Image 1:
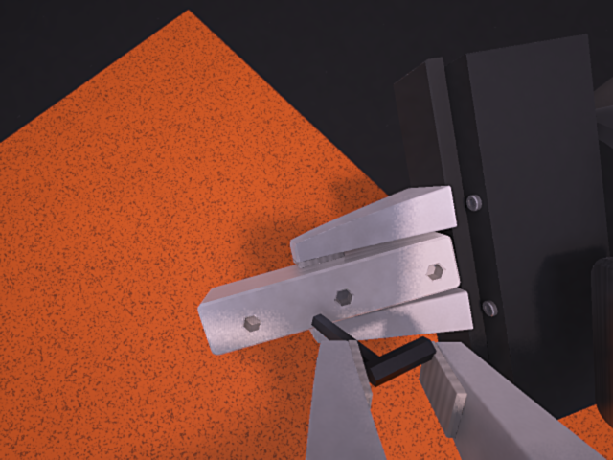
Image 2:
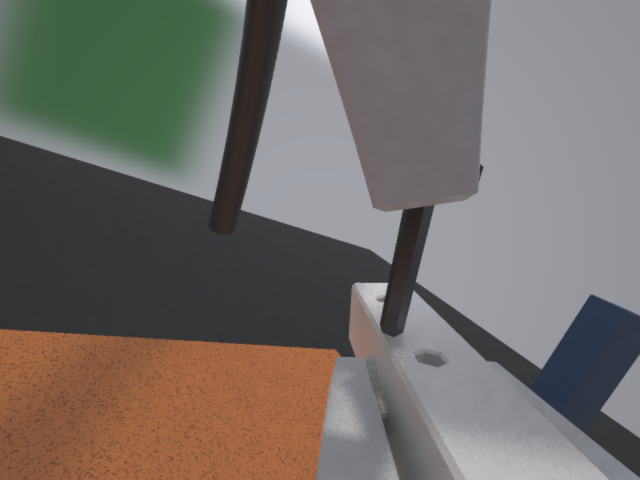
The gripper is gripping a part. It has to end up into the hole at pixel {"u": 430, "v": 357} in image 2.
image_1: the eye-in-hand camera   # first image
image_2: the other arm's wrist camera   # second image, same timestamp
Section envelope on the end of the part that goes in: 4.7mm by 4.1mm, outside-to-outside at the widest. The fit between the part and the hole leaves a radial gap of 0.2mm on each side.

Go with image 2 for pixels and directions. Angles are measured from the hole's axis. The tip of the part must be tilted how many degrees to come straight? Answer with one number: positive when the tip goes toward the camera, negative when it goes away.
+15°

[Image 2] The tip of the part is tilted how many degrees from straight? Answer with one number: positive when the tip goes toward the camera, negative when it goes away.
-15°

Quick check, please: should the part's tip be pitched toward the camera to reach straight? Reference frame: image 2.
Yes

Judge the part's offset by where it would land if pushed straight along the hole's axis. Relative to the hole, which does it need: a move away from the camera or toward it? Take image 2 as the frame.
toward

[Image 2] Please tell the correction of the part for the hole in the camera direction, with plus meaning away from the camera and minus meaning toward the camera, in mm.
-7.0 mm

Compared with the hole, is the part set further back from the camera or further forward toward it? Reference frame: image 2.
Further back

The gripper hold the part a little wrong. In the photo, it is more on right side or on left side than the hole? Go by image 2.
Left side

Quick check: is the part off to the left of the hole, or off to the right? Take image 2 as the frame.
It's off to the left.

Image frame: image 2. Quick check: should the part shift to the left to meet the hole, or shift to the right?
It should shift to the right.

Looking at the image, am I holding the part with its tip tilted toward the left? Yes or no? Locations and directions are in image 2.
Yes
